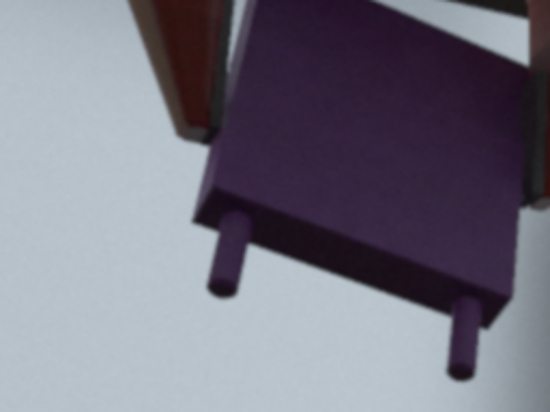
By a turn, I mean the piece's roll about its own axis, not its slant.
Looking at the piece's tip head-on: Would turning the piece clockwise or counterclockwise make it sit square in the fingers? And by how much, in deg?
Counterclockwise, 5.0°

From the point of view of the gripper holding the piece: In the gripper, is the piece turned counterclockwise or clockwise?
Counterclockwise

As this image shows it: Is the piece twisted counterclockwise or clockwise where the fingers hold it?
Clockwise

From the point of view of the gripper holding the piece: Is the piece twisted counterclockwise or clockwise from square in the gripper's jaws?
Counterclockwise
